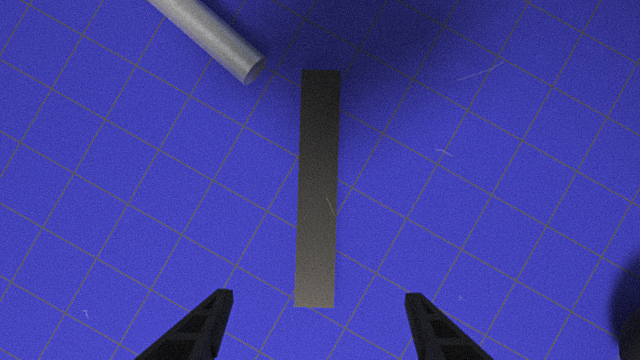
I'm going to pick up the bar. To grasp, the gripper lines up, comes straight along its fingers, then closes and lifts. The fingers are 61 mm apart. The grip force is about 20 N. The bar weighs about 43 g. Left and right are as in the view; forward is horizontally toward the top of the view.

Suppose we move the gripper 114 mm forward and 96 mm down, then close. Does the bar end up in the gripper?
No.
